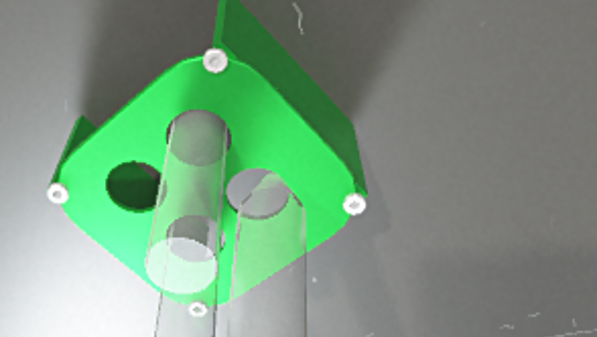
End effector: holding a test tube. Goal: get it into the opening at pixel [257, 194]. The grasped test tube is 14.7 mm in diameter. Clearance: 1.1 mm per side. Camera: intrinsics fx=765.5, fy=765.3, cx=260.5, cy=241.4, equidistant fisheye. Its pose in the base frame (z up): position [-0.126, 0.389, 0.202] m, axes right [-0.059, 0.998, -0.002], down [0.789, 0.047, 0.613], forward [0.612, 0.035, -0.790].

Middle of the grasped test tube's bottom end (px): (273, 179)
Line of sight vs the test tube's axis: 35.7°
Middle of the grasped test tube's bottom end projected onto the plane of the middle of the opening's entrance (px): (272, 133)
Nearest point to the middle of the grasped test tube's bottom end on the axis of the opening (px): (257, 244)
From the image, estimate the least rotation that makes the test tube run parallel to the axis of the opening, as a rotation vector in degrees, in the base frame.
[-2, -3, 0]
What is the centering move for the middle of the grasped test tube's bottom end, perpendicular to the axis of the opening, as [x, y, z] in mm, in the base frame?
[19.1, -2.6, 0.0]
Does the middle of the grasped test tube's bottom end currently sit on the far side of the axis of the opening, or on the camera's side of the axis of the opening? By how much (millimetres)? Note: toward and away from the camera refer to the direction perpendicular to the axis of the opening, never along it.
Camera's side, 19 mm
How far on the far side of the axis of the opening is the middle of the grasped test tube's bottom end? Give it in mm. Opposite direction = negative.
-19
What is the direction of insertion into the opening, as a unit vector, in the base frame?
[0.00, 0.00, -1.00]
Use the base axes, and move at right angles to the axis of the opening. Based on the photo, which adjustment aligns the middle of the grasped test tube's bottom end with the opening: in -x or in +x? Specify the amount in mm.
+x, 19 mm
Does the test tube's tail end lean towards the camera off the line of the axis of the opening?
No
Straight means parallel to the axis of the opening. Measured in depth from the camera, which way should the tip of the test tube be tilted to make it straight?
Away from the camera
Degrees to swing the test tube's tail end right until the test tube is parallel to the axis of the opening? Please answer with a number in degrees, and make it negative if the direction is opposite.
2.0
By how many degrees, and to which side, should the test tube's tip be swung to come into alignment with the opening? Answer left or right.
2.0 degrees, left
